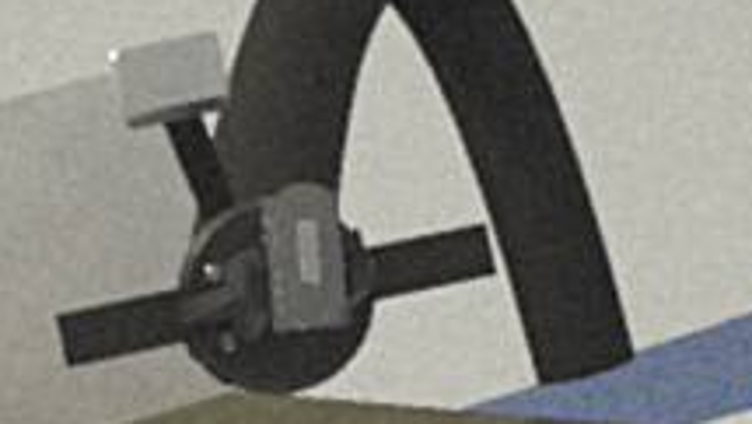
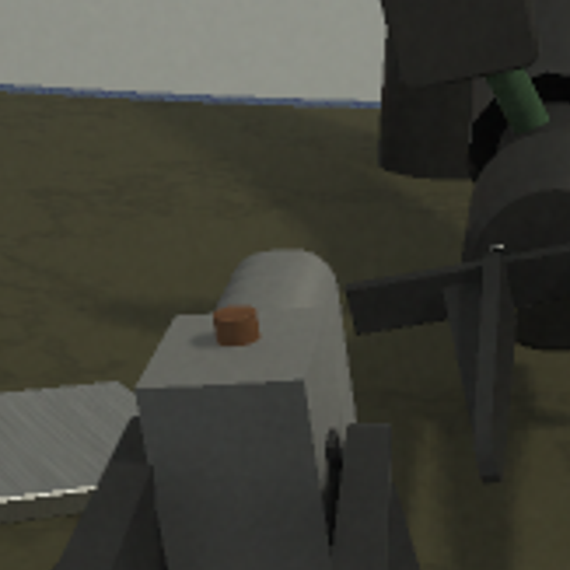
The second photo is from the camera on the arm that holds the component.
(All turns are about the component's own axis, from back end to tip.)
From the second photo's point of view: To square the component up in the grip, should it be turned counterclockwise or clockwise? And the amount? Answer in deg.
Clockwise, 7°
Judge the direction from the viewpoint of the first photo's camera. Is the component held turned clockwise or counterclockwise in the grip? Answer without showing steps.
Clockwise
